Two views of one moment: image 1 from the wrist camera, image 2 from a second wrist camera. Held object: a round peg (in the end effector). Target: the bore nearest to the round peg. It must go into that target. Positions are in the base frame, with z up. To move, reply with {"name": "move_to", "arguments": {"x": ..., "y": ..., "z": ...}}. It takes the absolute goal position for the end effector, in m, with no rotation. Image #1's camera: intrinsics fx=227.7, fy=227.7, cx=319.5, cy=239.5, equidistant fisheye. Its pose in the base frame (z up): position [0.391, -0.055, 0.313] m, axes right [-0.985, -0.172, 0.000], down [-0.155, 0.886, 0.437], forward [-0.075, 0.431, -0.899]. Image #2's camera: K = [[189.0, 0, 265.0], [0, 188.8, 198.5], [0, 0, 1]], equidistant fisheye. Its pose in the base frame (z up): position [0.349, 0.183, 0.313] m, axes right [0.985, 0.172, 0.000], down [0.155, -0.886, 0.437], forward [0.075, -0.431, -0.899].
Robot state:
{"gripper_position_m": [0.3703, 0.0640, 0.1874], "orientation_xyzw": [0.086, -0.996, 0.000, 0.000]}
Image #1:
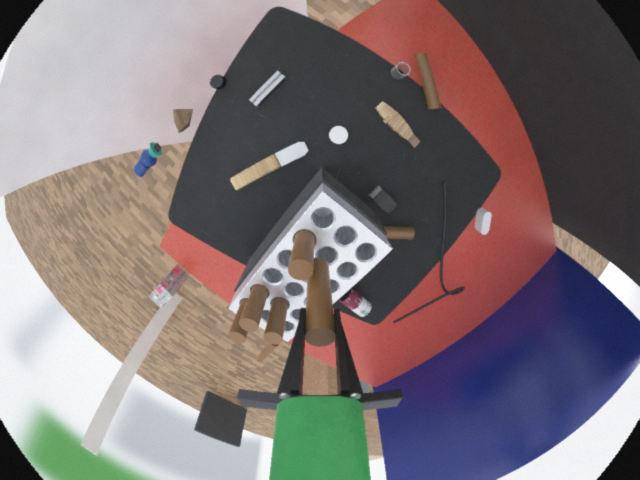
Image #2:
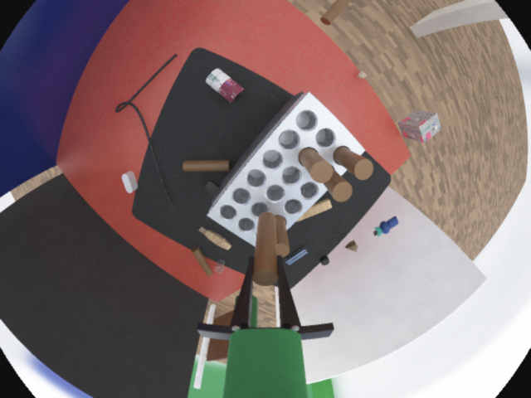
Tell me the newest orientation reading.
[0.086, -0.996, 0.000, 0.000]
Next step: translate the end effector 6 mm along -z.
{"name": "move_to", "arguments": {"x": 0.3703, "y": 0.0640, "z": 0.1814}}
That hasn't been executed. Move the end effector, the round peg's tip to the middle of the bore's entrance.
{"name": "move_to", "arguments": {"x": 0.3612, "y": 0.0630, "z": 0.1667}}
